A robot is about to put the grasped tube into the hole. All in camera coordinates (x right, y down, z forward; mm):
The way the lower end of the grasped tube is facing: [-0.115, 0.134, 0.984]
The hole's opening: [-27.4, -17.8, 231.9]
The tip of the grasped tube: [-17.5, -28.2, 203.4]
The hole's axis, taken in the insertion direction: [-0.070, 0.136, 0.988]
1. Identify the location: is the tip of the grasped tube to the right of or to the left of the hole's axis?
Right

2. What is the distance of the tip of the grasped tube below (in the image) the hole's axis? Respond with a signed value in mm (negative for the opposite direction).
-6.4

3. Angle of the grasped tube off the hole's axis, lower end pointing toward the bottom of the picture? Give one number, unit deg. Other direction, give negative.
-0.1

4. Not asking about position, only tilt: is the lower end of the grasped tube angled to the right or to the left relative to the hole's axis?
Left
